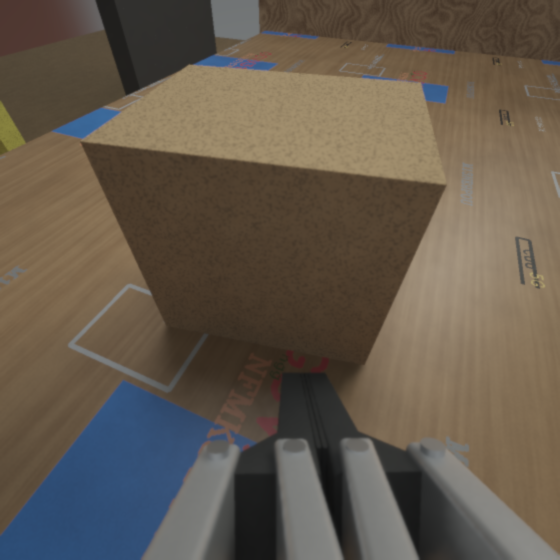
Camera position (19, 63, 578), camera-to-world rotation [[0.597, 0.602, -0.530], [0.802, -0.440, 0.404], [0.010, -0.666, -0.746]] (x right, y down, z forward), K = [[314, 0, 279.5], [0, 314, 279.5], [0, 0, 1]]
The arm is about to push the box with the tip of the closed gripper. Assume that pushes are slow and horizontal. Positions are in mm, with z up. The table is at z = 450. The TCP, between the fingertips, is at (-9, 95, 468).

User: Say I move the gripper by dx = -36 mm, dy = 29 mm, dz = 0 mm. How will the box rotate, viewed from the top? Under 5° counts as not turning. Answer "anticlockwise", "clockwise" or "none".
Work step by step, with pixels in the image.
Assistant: The push goes from (303, 398) to (302, 295).
In the image, it goes mostly up.
The center of mass is at (278, 218). Projected to the push's height, it's at (278, 261).
The push's line passes right of the center of mass.
Pushing up, right of the center of mass, turns it counterclockwise.
Answer: anticlockwise

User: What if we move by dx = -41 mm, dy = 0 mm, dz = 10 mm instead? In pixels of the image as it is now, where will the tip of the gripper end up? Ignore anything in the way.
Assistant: (239, 305)

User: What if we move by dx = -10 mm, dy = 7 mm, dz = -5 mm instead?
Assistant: (300, 373)

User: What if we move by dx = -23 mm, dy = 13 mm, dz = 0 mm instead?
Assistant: (292, 334)

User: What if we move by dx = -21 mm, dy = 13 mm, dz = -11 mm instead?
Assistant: (294, 350)

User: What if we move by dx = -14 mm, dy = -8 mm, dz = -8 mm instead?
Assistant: (264, 390)
